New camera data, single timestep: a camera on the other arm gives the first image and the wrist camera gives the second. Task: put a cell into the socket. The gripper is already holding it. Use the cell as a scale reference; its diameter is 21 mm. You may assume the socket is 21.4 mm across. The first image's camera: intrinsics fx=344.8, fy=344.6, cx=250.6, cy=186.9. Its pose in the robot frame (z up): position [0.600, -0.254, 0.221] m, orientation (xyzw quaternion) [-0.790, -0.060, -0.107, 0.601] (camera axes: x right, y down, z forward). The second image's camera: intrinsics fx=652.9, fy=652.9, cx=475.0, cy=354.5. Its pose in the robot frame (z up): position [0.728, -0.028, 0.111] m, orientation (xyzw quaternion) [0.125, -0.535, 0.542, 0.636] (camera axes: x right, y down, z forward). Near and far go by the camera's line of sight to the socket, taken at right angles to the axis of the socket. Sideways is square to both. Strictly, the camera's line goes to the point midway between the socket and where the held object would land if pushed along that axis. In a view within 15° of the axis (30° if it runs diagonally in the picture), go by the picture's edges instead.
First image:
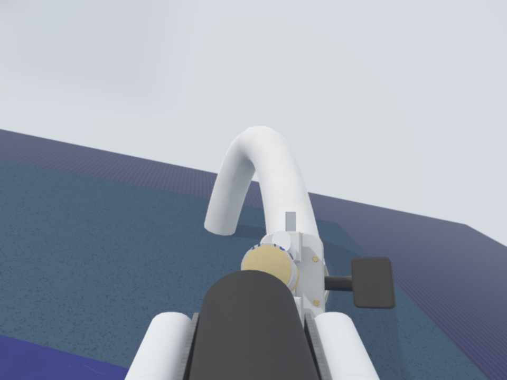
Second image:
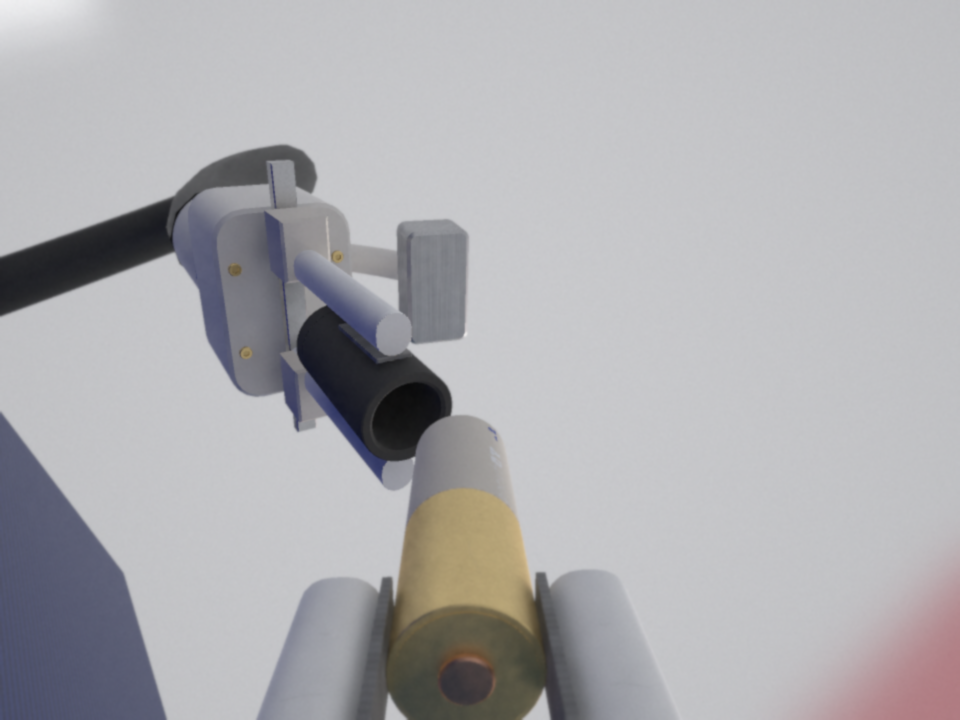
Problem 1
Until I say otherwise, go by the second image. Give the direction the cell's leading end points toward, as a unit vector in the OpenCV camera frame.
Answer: [-0.03, -0.25, 0.97]
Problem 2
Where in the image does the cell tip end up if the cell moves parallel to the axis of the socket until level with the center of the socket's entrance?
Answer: (400, 394)
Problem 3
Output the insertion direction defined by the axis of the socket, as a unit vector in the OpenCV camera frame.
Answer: [-0.52, -0.40, 0.76]
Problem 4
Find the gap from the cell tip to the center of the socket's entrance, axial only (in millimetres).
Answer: 32.5 mm
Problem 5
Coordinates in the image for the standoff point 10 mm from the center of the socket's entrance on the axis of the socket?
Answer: (425, 436)
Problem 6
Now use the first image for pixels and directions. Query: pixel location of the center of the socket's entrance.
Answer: (248, 312)
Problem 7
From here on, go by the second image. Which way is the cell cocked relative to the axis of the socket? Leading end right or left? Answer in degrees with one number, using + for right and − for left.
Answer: 16
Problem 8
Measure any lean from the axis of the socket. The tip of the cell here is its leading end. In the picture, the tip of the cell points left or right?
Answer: right
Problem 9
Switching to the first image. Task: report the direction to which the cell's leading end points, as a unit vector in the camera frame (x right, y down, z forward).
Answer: [-0.16, -0.28, -0.95]
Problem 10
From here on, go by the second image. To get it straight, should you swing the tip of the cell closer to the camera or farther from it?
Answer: closer
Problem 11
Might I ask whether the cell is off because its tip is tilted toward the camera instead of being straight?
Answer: No
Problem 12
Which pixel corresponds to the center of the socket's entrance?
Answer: (409, 418)
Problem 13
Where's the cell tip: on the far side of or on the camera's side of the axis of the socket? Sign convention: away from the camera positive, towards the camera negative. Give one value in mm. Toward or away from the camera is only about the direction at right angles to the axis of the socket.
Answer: -8.2
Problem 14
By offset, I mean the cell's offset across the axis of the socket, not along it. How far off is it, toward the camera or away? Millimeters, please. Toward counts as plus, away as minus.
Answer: +8.2 mm
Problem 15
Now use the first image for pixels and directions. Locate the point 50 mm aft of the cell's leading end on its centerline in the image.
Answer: (278, 274)
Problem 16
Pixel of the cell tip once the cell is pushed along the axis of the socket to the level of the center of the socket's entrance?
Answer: (276, 319)
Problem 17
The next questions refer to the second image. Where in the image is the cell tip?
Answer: (461, 456)
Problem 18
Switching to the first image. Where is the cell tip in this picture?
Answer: (266, 269)
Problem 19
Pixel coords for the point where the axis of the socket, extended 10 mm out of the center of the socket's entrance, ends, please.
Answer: (247, 294)
